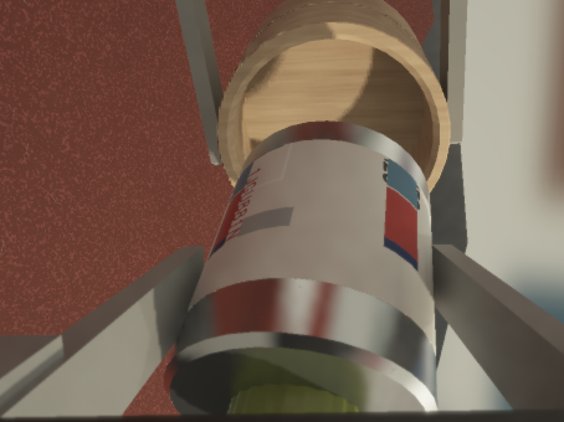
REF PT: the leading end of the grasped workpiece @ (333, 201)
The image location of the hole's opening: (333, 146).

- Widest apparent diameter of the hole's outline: 201 px
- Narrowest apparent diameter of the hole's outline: 188 px
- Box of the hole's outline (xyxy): [232, 41, 434, 229]
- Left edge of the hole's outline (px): (233, 145)
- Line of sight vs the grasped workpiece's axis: 41 degrees
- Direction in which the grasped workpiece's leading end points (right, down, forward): [0.11, -0.74, 0.67]
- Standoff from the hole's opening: 23 mm
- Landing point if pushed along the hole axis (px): (333, 169)
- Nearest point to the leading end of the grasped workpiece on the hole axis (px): (332, 177)
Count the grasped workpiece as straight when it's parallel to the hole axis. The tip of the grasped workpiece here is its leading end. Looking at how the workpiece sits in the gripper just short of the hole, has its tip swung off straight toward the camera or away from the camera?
Its tip has swung 10° toward the camera.
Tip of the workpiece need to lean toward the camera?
No
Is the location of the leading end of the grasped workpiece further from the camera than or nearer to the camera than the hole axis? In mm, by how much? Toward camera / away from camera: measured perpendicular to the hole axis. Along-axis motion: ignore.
Further, 9 mm
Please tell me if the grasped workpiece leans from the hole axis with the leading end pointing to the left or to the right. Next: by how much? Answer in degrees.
Right, 6 degrees
